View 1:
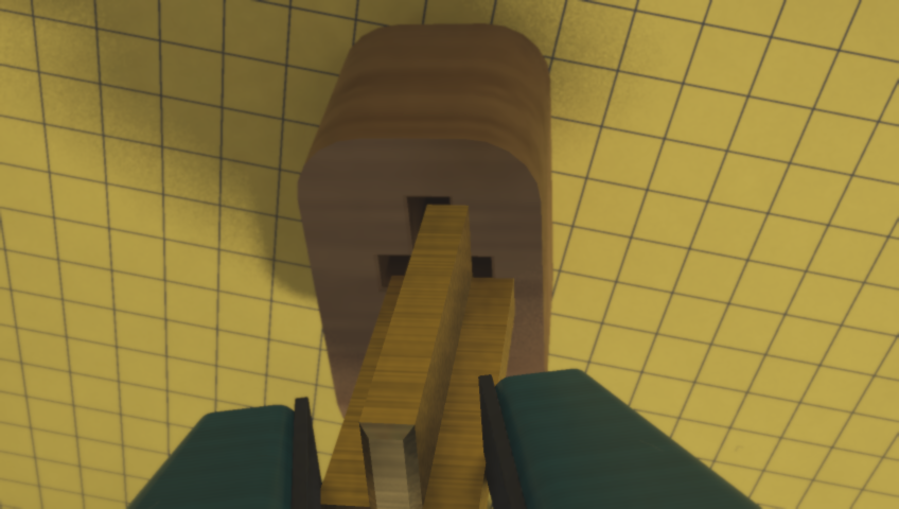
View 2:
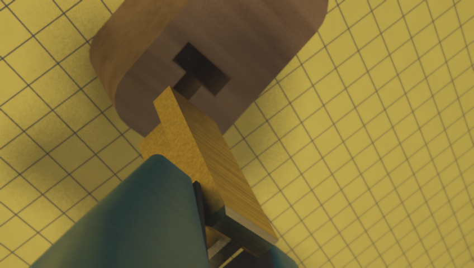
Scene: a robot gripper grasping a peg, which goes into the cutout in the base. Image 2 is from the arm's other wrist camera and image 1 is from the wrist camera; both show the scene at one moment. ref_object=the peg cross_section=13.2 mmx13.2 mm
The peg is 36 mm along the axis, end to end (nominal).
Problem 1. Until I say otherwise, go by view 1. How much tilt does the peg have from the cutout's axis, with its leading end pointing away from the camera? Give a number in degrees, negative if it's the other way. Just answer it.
7
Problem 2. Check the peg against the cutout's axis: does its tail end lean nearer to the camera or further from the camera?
nearer
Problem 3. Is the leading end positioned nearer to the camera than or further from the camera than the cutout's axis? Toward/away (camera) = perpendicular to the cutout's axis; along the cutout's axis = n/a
nearer
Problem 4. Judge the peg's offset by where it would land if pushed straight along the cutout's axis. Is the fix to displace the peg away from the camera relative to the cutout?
Yes
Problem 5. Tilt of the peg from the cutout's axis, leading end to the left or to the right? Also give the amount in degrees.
right, 2°
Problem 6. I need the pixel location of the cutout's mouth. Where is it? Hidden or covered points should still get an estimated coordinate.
[432, 246]
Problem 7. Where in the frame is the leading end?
[452, 255]
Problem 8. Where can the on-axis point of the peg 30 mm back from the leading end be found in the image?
[405, 442]
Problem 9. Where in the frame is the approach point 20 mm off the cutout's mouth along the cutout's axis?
[408, 362]
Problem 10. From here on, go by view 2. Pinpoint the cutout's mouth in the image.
[189, 85]
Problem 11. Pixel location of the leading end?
[168, 124]
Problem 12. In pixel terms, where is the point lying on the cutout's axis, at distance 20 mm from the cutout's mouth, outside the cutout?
[224, 126]
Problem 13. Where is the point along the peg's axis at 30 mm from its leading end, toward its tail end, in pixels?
[211, 227]
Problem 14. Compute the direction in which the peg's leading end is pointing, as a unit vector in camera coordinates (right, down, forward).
[-0.32, -0.55, 0.77]
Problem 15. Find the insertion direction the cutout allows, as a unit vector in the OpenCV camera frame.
[-0.40, -0.45, 0.80]
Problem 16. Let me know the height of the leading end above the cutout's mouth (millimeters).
11 mm
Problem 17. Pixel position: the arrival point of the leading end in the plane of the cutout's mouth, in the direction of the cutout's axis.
[152, 101]
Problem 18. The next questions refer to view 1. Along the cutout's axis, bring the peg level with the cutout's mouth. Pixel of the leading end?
[463, 194]
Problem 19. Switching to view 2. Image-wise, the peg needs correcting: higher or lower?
Higher
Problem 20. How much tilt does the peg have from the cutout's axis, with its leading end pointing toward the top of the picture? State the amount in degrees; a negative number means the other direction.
5
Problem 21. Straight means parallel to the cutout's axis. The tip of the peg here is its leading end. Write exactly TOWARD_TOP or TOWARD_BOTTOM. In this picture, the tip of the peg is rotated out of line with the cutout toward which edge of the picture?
TOWARD_TOP
